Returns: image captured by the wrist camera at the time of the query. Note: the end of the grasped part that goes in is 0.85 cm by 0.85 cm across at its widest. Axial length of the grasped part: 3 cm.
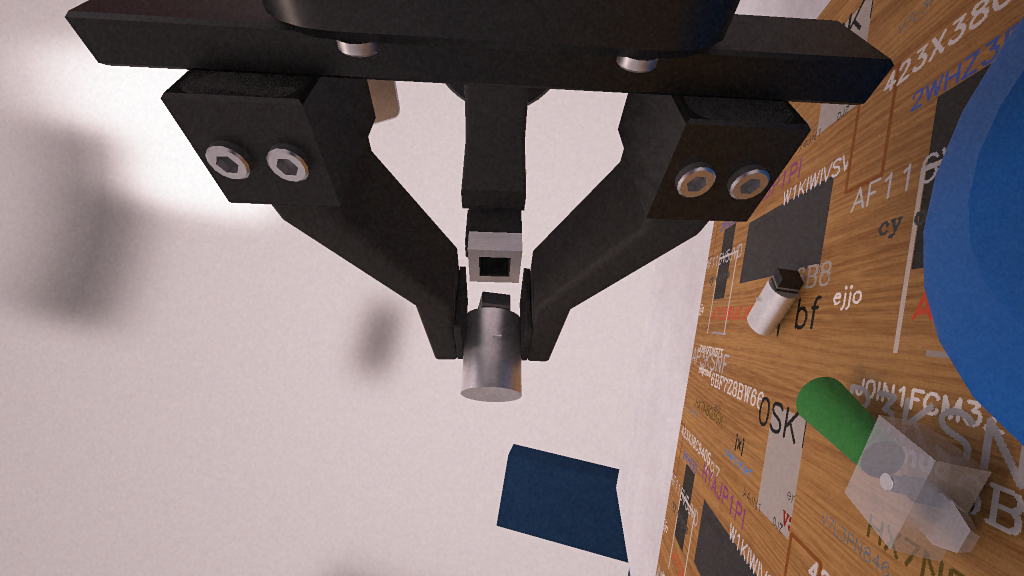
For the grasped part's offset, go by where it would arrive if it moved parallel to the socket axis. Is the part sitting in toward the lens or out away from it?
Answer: out

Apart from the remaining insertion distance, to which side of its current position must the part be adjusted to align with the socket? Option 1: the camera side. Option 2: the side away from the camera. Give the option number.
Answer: 1

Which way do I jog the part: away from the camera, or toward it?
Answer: toward

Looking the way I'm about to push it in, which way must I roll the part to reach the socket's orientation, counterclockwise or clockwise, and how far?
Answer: Counterclockwise, 10°.

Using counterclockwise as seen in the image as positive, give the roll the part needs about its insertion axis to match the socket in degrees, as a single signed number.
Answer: 10

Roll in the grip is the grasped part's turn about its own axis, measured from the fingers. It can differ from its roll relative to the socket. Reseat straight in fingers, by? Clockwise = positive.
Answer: -10°

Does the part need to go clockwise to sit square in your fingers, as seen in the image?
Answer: No

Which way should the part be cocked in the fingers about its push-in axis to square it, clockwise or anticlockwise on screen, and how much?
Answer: anticlockwise, 10°
